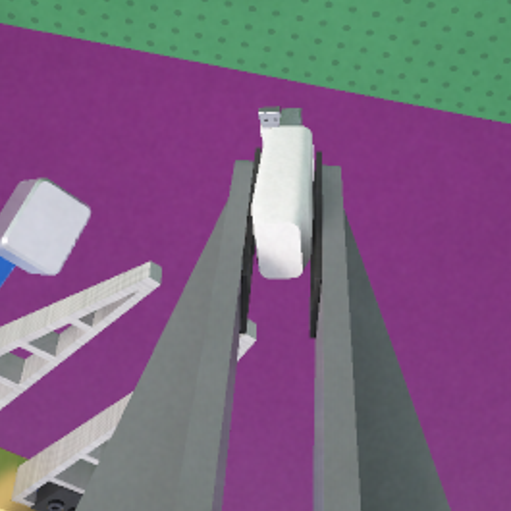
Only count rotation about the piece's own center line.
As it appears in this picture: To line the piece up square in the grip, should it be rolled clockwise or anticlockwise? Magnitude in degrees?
Clockwise, 7.5 degrees
